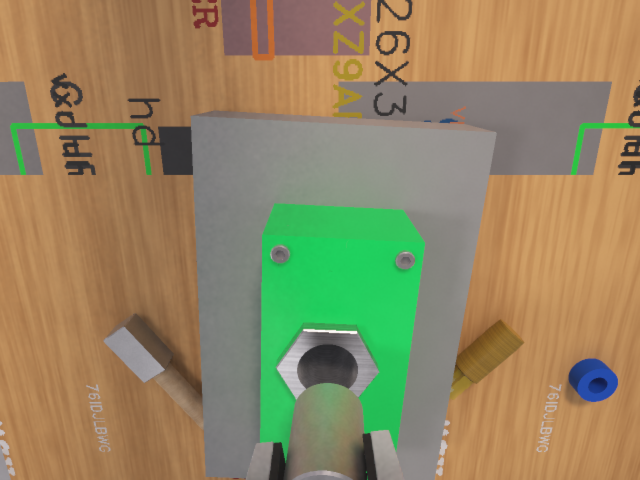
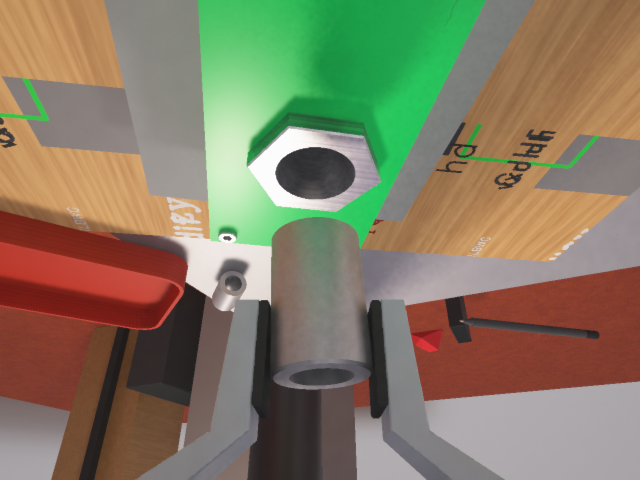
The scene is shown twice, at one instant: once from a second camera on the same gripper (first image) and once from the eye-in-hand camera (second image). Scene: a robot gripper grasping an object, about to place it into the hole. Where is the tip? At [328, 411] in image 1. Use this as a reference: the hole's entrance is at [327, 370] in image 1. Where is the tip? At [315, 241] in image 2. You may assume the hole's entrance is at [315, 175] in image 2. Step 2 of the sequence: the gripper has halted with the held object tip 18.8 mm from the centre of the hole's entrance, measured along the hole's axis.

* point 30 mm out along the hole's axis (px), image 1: [329, 442]
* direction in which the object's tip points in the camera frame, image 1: [0.05, -0.33, 0.94]
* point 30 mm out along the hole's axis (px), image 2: [314, 287]
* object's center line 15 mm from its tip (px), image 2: [318, 305]
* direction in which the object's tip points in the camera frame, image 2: [-0.05, -0.85, 0.53]
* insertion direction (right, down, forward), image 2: [0.00, -0.85, 0.53]
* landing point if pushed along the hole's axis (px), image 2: [315, 175]
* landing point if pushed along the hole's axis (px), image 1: [327, 370]
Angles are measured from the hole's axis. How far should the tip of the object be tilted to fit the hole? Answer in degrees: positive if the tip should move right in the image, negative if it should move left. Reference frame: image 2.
+2.8°
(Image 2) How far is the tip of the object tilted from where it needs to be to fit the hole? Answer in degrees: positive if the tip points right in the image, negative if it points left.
-2.8°
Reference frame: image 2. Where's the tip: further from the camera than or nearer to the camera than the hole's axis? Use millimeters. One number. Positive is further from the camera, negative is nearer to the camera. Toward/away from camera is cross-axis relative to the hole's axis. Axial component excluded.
0
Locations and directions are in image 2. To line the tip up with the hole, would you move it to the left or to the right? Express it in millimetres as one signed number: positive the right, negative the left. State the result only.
0
